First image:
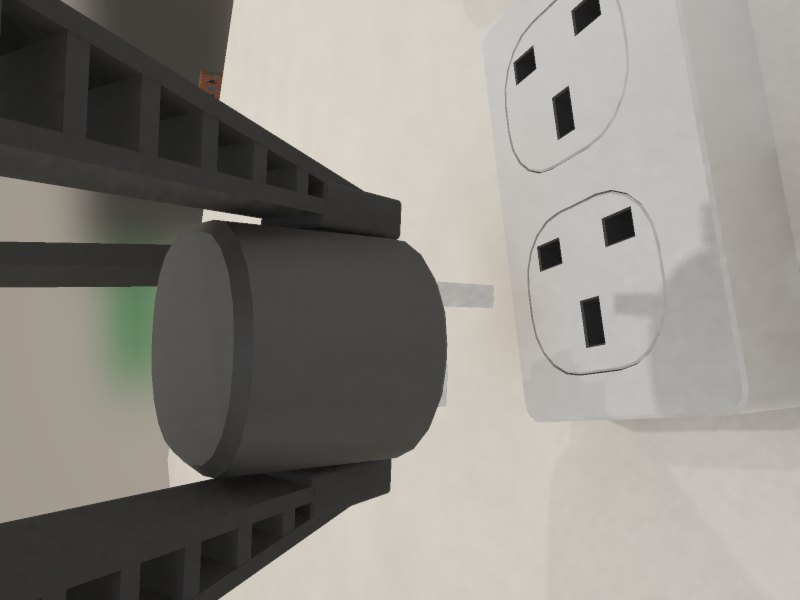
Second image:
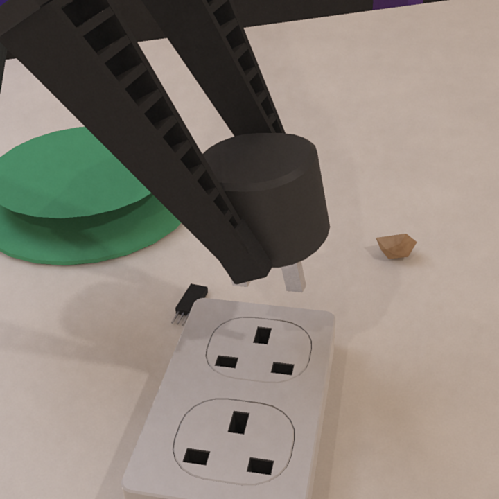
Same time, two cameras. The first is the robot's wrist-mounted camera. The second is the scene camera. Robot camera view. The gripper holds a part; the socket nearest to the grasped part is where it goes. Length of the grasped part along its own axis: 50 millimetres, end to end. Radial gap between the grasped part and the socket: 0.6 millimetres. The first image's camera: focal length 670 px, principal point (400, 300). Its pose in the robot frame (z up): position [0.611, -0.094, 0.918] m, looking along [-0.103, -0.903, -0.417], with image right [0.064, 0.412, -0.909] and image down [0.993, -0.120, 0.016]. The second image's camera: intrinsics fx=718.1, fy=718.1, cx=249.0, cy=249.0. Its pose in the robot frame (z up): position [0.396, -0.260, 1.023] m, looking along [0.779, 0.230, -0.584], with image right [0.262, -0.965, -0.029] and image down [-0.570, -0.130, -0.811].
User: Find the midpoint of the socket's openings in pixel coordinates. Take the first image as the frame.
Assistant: (587, 286)
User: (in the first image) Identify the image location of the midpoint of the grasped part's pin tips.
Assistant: (443, 345)
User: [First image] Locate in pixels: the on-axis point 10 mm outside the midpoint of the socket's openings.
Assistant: (548, 286)
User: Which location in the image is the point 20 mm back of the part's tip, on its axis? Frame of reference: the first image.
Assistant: (354, 345)
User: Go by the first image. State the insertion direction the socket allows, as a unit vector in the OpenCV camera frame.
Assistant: [0.91, -0.02, 0.42]
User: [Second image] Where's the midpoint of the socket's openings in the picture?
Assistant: (259, 348)
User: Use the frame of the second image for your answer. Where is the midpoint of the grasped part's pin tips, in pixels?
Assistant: (278, 270)
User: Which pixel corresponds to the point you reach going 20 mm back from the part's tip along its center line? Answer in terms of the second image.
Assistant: (268, 227)
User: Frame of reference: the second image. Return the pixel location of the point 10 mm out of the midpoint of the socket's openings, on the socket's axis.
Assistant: (258, 329)
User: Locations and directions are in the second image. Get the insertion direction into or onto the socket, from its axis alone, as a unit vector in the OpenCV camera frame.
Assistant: [0.03, 0.81, 0.58]
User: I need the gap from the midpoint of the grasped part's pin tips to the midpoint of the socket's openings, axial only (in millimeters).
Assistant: 31.7
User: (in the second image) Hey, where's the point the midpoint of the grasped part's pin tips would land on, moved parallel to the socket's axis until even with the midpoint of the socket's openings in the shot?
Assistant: (278, 332)
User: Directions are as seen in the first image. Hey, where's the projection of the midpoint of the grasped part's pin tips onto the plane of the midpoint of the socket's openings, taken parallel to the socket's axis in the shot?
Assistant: (574, 338)
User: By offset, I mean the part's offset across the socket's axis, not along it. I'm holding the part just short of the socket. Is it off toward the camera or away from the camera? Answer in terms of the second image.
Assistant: It's off away from the camera.
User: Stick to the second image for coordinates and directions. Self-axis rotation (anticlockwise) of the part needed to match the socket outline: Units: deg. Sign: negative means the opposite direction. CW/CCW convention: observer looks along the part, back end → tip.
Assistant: 11
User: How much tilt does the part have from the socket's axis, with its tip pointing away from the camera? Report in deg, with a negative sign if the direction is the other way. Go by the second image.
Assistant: -1
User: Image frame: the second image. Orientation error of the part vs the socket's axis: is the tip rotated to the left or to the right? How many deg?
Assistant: 10° right
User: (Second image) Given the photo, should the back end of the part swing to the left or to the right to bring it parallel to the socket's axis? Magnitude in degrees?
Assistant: 10° right
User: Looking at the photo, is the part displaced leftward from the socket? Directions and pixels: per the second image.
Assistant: No
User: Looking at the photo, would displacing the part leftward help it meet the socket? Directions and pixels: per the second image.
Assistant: Yes
